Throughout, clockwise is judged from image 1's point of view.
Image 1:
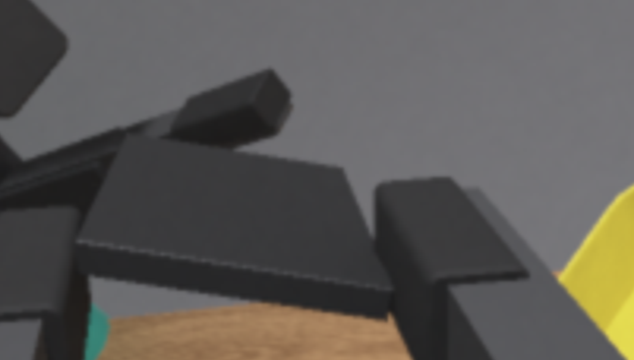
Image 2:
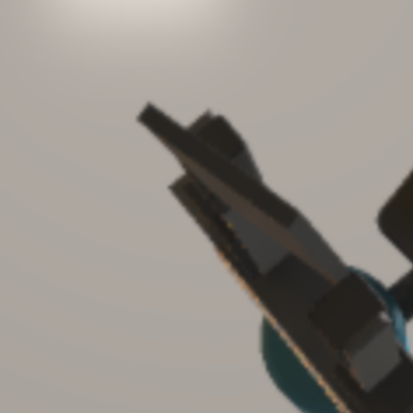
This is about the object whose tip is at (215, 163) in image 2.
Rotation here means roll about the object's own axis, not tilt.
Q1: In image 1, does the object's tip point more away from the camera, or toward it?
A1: Away
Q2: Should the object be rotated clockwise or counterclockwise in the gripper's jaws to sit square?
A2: Counterclockwise
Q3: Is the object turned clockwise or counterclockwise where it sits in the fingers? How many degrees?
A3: Clockwise, 13°
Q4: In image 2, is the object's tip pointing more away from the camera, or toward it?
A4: Toward
